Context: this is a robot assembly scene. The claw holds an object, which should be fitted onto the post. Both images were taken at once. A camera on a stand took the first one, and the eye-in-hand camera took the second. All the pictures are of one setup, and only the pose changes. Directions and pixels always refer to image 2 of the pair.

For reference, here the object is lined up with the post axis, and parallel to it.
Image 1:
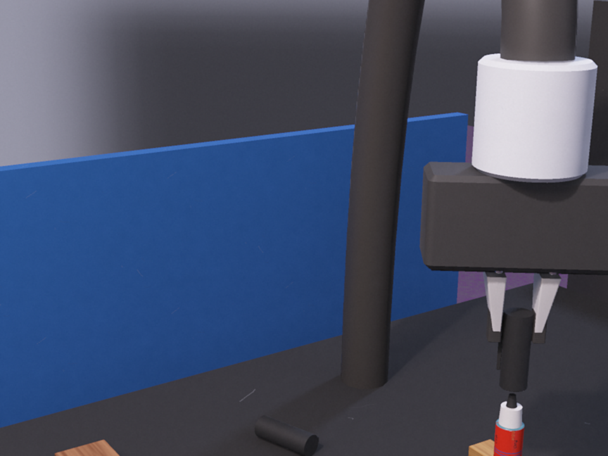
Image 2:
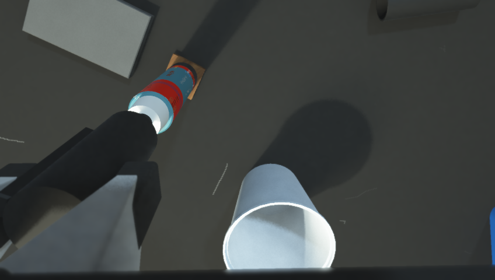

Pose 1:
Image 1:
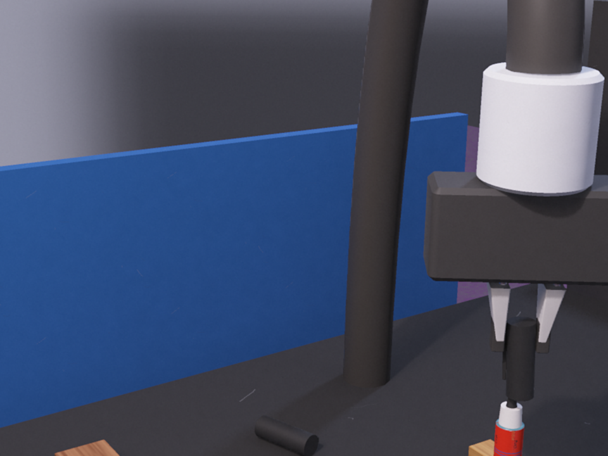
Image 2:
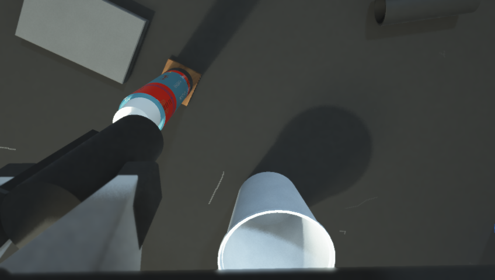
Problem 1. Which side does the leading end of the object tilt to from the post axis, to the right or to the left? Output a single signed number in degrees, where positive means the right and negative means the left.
3
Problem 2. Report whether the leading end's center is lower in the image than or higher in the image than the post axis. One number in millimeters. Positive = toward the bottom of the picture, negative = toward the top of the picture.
2.8
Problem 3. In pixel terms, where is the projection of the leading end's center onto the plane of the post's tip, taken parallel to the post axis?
(138, 139)

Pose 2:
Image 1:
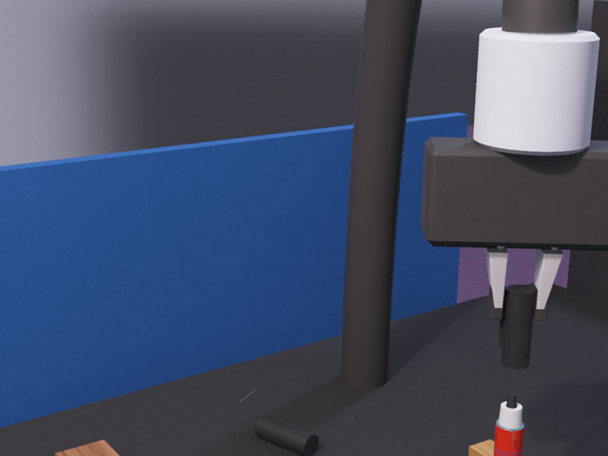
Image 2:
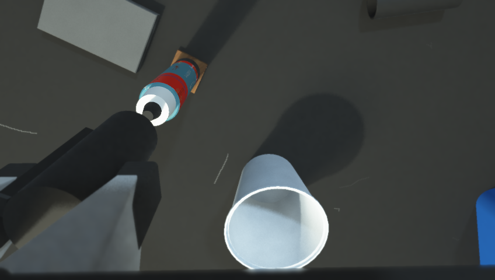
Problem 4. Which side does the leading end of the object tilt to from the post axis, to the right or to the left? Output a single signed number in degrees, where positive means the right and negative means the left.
0
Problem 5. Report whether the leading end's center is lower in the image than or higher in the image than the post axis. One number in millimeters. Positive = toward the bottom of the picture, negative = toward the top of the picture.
0.3
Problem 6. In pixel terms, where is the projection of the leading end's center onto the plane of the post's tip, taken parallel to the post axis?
(147, 116)
